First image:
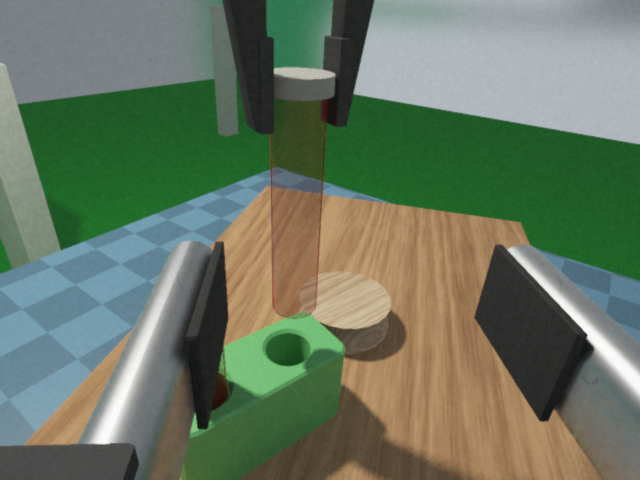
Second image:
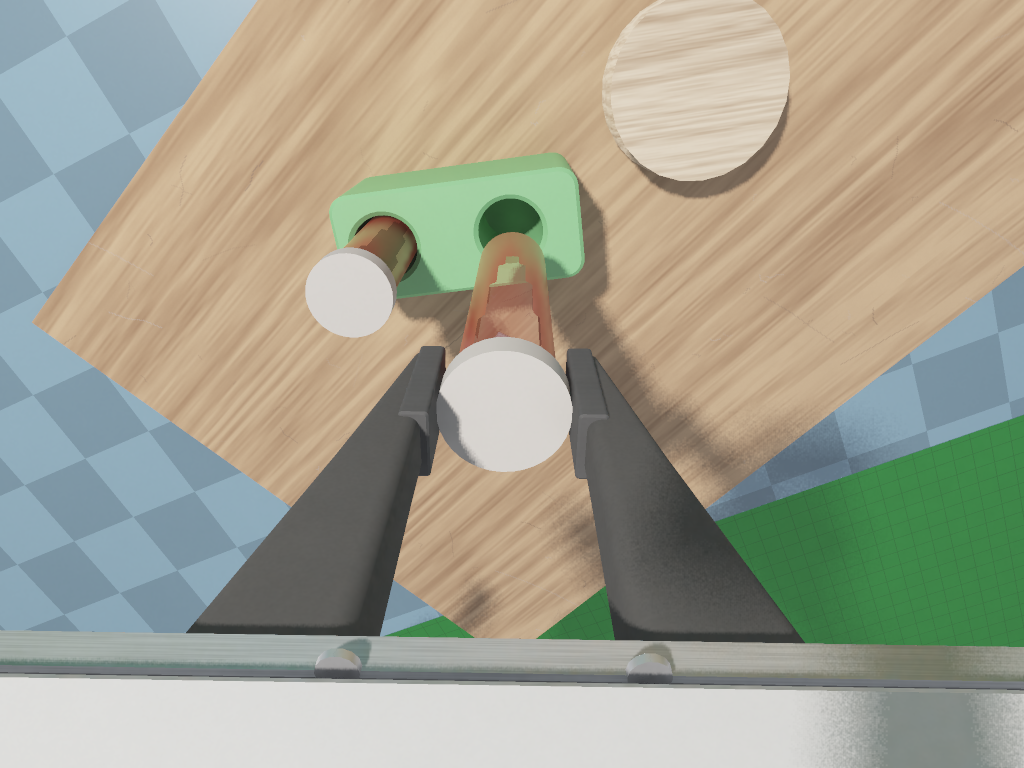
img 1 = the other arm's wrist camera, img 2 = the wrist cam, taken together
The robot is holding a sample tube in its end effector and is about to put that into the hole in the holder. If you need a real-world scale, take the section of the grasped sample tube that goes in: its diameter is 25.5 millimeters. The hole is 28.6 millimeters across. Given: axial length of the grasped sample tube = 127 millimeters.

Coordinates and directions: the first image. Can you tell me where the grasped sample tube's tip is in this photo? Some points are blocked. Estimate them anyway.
(294,305)
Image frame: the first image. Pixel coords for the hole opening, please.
(288,346)
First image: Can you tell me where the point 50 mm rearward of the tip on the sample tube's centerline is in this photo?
(296,229)
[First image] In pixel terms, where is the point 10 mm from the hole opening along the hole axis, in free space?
(288,334)
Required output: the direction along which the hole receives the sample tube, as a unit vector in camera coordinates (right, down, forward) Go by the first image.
[-0.05, 0.87, 0.49]
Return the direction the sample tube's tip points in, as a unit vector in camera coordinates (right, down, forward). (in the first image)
[-0.04, 0.87, 0.50]
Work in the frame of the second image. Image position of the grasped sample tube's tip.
(512,263)
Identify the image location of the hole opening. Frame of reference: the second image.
(510,232)
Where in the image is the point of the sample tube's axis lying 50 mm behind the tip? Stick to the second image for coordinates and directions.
(510,304)
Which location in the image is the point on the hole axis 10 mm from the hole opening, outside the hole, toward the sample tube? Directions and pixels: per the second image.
(510,237)
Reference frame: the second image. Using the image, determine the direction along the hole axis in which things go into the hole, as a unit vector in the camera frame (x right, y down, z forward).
[0.01, -0.42, 0.91]
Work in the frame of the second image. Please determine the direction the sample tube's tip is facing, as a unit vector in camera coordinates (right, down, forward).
[0.02, -0.43, 0.90]
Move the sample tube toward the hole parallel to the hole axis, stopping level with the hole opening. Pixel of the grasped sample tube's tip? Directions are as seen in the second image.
(512,242)
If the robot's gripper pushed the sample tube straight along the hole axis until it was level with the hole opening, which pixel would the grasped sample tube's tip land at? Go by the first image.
(293,350)
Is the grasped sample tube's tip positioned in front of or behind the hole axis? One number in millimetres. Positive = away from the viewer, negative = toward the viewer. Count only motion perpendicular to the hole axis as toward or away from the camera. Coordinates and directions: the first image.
-3.6
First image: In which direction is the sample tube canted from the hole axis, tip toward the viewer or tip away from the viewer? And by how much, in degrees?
away, 1°
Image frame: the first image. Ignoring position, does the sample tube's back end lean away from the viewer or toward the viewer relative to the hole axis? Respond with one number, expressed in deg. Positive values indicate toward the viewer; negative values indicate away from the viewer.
1
